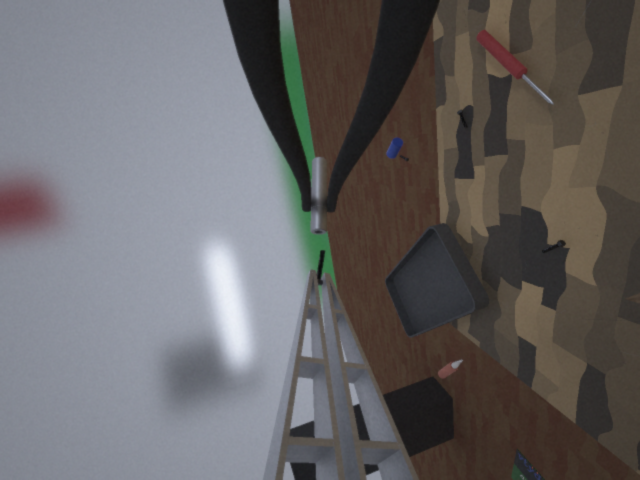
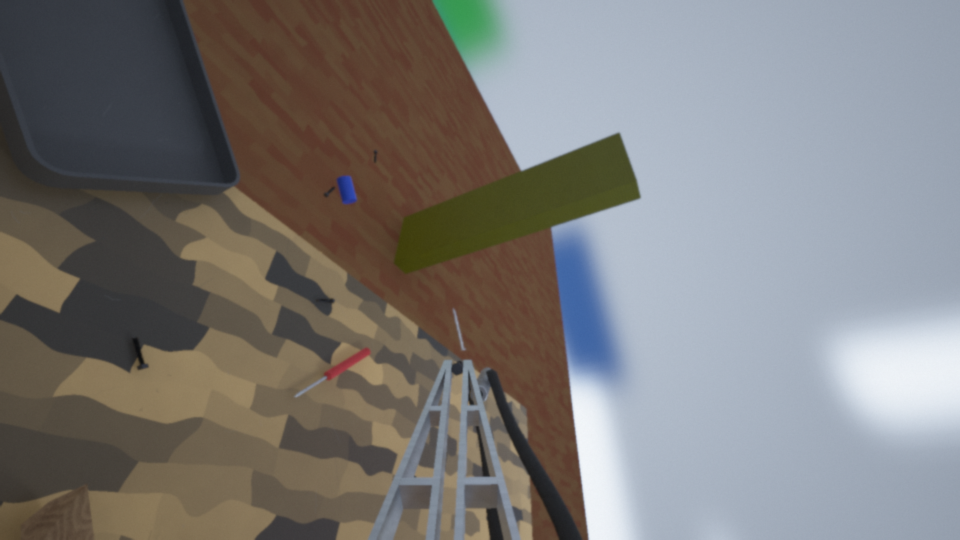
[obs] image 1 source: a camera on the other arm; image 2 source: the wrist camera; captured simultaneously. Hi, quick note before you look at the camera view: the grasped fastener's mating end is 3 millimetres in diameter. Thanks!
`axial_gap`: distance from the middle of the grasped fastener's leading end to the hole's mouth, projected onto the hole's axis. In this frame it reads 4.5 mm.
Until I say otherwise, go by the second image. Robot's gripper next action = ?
Tilt the grasped fastener's rear end 7° to the left and 4° toward the bottom of the picture, pivoting on its tip. Move the grasped fastener 8.0 mm to the right and 14.4 mm toward the bottom of the picture. Then push it straight in.
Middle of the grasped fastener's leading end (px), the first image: [322, 250]
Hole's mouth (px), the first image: [318, 232]
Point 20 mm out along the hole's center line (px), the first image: [318, 271]
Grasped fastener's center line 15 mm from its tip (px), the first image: [318, 277]
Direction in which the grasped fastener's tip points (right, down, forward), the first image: [0.15, -0.94, 0.30]
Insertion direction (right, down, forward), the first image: [0.01, -0.94, 0.33]
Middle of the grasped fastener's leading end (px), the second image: [459, 363]
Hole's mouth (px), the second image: [478, 394]
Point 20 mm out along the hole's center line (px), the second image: [472, 407]
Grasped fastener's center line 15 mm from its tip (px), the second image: [457, 368]
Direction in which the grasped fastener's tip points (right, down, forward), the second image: [-0.01, 0.14, 0.99]
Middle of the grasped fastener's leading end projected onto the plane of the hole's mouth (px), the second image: [461, 362]
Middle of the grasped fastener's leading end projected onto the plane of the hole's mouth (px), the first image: [323, 242]
